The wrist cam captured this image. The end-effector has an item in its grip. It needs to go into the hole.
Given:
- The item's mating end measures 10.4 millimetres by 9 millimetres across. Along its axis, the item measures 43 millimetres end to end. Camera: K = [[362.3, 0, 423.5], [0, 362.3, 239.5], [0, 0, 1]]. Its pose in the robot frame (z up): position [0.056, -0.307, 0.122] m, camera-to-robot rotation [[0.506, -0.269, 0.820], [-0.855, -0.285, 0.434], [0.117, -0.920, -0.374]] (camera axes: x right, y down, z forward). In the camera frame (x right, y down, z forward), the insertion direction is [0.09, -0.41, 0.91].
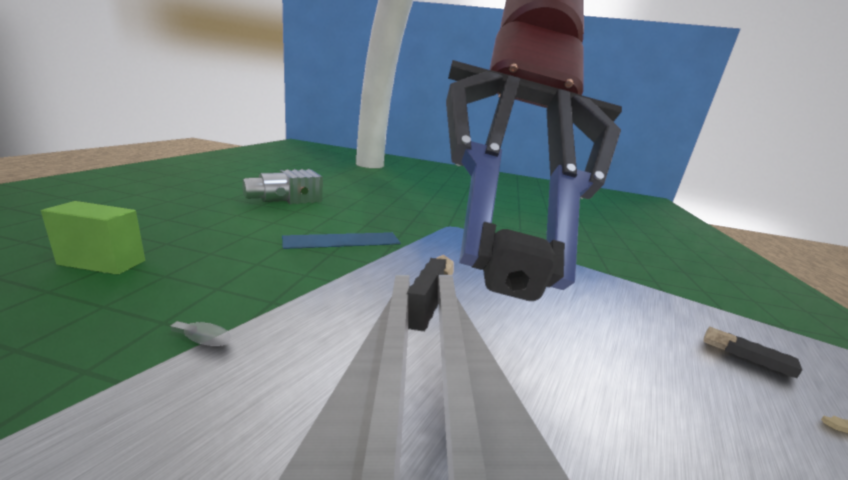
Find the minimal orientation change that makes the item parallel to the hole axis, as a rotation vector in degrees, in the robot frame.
[2, -6, 11]

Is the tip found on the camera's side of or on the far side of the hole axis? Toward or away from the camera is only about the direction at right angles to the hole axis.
Camera's side

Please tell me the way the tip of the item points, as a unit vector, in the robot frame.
[0.96, 0.27, -0.06]

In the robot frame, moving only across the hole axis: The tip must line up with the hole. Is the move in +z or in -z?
-z

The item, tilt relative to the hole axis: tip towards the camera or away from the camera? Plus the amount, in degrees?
9° away

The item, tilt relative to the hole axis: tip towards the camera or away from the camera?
Away

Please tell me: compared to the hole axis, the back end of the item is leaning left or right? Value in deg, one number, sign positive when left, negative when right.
8

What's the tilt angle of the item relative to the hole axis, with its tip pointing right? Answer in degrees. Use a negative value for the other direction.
8

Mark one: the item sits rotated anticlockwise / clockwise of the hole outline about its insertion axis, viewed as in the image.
anticlockwise

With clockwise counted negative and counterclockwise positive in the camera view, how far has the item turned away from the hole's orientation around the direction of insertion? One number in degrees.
+14°

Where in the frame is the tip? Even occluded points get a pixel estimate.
x=443, y=265

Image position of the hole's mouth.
x=517, y=280

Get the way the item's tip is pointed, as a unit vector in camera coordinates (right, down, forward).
[0.25, -0.28, 0.93]

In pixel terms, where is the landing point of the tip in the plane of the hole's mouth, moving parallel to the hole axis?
x=443, y=264
